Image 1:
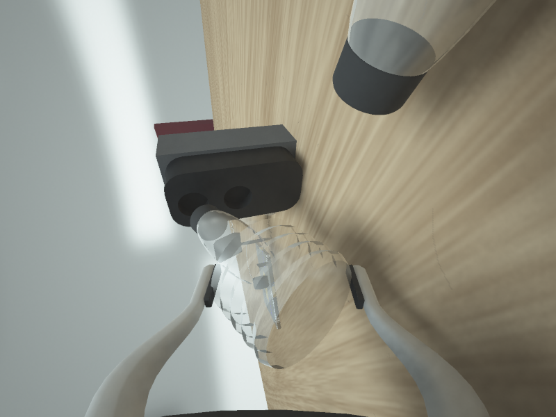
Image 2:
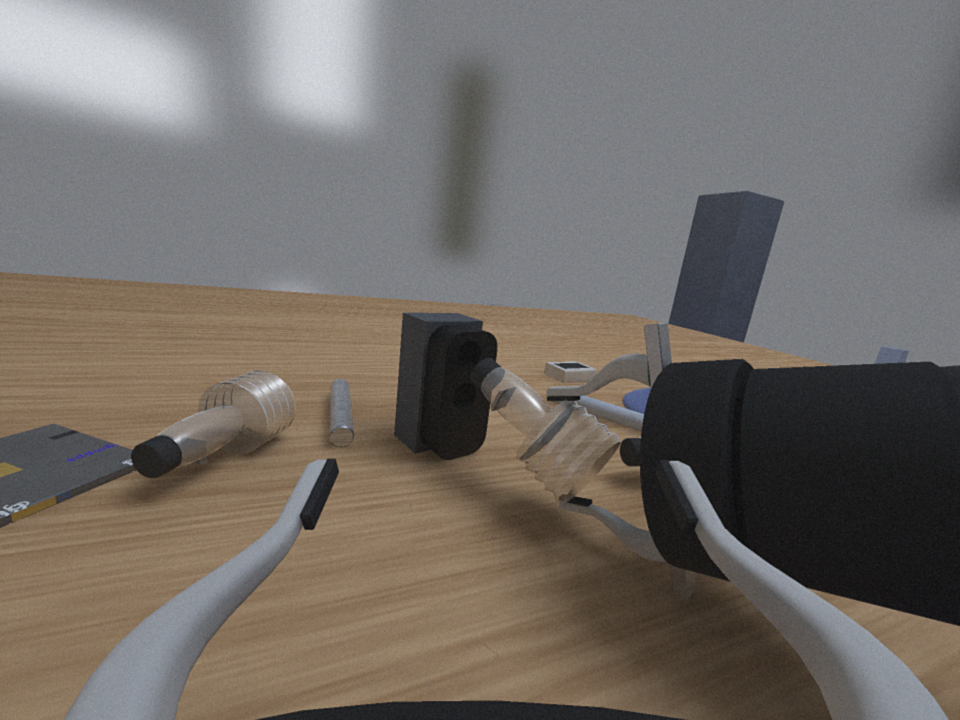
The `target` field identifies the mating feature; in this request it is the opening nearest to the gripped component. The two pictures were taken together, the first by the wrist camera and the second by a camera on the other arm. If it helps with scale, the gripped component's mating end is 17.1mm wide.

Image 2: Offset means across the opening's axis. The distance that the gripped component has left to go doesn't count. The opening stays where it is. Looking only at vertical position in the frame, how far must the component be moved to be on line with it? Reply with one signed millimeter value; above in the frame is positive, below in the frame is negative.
+5 mm

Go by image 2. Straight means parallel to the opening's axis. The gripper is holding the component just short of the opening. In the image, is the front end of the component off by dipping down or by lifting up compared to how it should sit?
up

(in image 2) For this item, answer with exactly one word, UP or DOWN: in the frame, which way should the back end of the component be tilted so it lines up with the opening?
UP

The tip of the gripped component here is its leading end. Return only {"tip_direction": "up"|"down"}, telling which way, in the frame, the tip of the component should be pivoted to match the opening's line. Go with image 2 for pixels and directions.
{"tip_direction": "down"}

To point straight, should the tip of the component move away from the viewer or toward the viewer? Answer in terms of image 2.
away

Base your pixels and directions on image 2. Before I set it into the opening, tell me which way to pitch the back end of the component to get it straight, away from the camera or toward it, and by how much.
Toward the camera by 19°

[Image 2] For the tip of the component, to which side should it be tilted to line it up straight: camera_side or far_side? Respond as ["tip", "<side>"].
["tip", "far_side"]
